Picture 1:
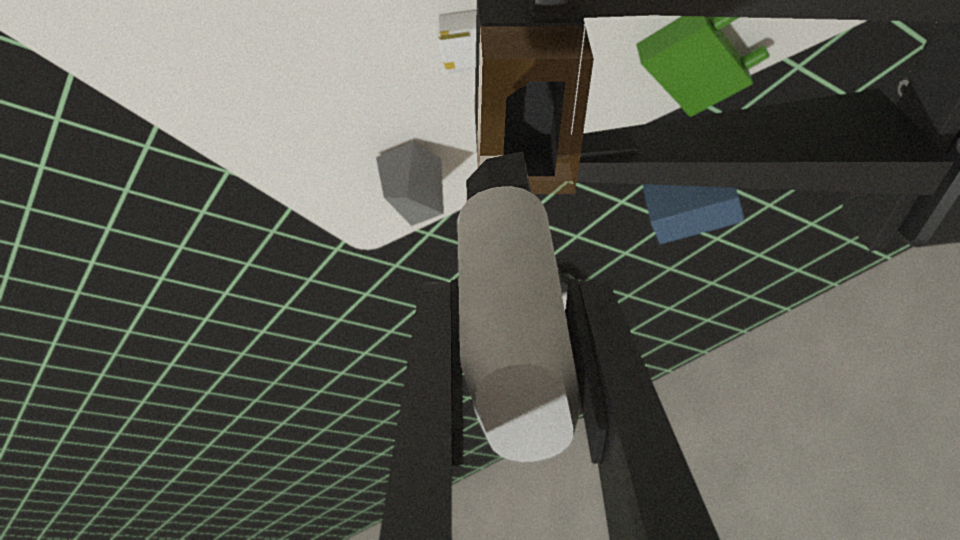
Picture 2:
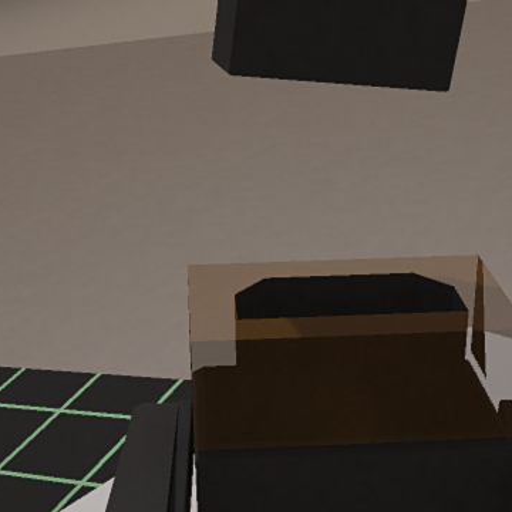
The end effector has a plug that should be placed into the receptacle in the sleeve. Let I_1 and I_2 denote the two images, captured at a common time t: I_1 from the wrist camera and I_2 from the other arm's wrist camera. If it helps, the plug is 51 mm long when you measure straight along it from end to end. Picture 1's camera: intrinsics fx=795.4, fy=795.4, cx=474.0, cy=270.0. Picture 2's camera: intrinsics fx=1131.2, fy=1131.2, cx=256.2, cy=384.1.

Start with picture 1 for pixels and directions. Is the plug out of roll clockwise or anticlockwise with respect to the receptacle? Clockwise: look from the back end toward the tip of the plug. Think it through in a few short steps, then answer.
Across its tip, its midline runs from (475, 216) to (533, 204)
Matched to the receptacle, that would run from (474, 210) to (534, 210)
So it's rolled about 13° anticlockwise
Answer: anticlockwise
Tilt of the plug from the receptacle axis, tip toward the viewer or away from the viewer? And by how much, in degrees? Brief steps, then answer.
If it were straight, the plug would be seen about 42° from end-on
It's seen about 34° from end-on
Its back end leans 42 - 34 = 8° toward the viewer, so its tip points away from the viewer
Answer: away, 8°
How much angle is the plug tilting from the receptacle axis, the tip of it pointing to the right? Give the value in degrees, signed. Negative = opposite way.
-1
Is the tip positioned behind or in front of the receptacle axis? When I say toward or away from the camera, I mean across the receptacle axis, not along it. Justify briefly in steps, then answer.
Picture 1: tip at (504, 210), receptacle at (532, 131)
Picture 2: tip at (323, 72), receptacle at (346, 294)
Let g be the gap along the axis, d the offset away from picture 1's camera, and s the offset to the right in picture 1
s ≈ -7.1 mm
In picture 1 it looks 13.8 mm out along the axis: 0.6 g + 0.8 d + 0.03 s = 13.8
In picture 2 it looks 23.1 mm out along the axis: 0.93 g - 0.11 d - 0.36 s = 23.1
Solving: g = 22.2 mm, d = 0.9 mm
Answer: behind
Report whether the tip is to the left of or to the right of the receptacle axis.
left
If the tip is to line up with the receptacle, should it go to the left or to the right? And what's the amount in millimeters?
right, 7.1 mm
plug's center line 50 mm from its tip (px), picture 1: (524, 408)
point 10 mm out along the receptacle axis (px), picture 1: (536, 161)
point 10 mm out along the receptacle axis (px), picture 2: (348, 204)
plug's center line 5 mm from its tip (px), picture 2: (331, 23)
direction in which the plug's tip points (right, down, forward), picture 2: [-0.13, 0.89, 0.43]
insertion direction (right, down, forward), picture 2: [0.01, 0.89, 0.45]
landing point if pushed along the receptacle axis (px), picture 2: (320, 272)
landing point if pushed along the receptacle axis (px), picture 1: (498, 139)
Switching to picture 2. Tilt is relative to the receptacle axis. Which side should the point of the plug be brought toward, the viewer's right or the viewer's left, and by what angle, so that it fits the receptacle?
The viewer's right, 8°
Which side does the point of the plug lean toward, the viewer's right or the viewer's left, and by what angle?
The viewer's left, 8°
